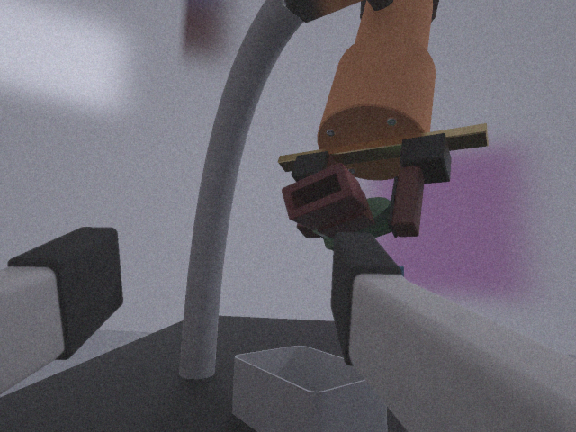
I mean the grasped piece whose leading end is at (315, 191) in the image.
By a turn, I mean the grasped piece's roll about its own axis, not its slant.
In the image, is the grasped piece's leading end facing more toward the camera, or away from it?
toward
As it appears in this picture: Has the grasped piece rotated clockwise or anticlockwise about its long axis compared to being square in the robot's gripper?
anticlockwise
